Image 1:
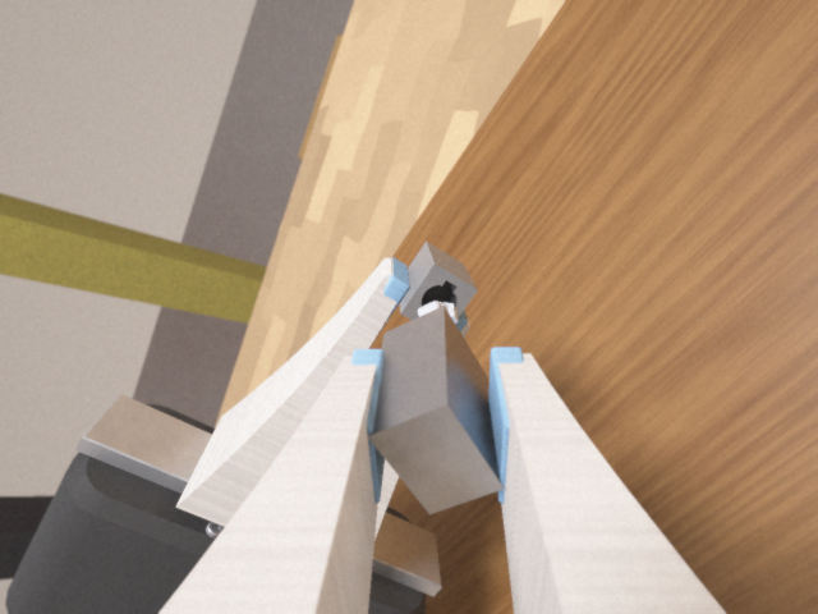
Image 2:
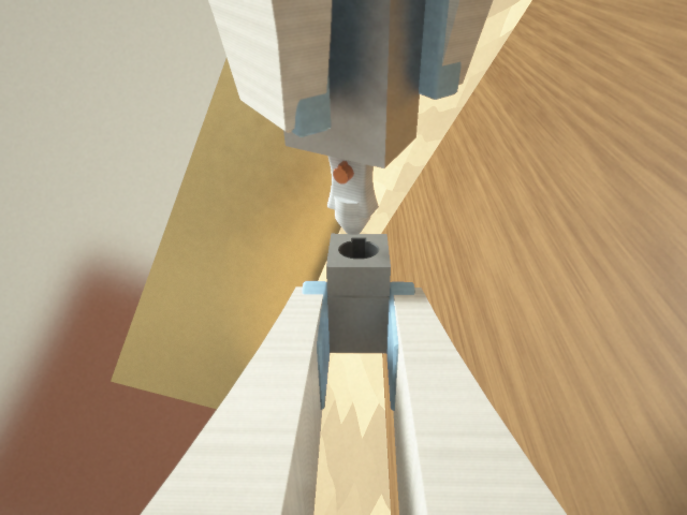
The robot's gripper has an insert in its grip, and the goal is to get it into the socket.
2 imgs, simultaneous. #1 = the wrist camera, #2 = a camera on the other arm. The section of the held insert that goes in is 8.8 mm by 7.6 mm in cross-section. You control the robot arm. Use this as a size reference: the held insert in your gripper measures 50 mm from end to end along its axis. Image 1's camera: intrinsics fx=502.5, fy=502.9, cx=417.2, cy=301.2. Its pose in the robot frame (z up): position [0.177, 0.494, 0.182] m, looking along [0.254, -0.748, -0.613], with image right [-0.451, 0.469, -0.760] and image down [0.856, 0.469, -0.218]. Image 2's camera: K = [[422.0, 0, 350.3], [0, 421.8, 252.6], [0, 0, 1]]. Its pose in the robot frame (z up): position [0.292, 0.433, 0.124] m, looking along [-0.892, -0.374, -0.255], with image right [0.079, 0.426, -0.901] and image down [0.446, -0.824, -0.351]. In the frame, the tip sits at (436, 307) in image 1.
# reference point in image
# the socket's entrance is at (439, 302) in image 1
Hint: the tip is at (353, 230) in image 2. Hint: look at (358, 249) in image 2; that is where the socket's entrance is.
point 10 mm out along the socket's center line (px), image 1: (444, 316)
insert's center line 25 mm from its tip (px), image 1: (437, 368)
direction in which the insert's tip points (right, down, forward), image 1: [0.03, -0.49, 0.87]
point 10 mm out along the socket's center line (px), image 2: (358, 207)
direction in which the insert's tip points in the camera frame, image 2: [0.02, 0.78, 0.62]
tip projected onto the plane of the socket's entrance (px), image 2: (353, 249)
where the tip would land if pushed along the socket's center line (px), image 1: (434, 300)

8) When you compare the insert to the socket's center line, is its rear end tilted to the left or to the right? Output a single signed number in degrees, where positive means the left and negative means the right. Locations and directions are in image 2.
0.7

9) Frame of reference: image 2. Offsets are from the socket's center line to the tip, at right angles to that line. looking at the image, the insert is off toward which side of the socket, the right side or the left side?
the left side

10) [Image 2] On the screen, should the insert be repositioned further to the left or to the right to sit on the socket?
It should be repositioned further to the right.

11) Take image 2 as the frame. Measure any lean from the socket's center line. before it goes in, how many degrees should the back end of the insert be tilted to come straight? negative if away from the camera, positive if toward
-10.2°

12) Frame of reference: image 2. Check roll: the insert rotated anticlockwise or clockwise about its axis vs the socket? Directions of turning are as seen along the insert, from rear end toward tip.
clockwise

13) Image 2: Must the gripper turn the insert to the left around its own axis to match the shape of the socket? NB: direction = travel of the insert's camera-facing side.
no

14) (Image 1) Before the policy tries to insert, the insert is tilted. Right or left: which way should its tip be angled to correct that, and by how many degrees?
Left, 8.1 degrees

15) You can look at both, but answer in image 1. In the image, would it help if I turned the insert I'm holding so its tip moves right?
No
